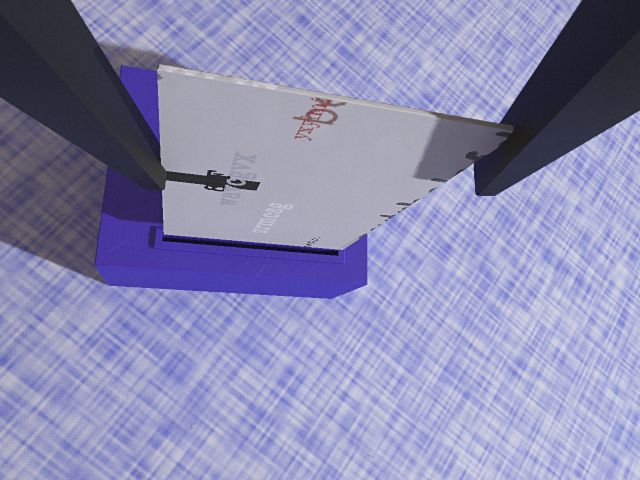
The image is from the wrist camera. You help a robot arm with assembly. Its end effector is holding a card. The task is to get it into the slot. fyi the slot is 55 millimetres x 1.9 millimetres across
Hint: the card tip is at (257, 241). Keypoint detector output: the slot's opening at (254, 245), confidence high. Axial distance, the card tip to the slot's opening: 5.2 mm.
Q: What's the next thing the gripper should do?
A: It's lined up and straight, so guide it straight in.
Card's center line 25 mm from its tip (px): (273, 218)
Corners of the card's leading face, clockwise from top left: (169, 231), (338, 246), (338, 249), (168, 234)
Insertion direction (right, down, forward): [-0.28, 0.23, 0.93]
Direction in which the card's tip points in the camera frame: [-0.28, 0.23, 0.93]
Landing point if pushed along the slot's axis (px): (254, 245)
